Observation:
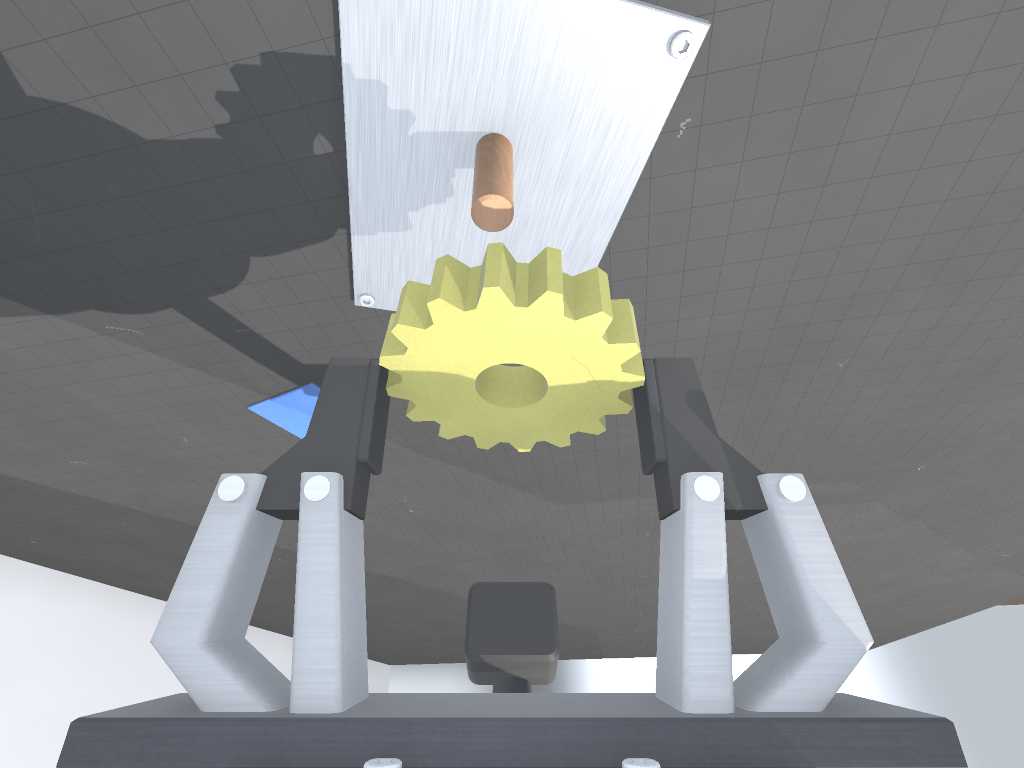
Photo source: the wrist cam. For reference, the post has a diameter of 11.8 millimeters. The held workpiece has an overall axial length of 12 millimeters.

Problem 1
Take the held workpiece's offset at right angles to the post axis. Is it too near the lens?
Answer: No

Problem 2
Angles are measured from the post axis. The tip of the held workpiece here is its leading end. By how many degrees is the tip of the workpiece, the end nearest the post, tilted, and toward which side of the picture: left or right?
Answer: 3° to the right

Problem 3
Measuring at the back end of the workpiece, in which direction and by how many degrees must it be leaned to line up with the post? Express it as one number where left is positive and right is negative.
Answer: -3°

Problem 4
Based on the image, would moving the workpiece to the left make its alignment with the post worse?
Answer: No
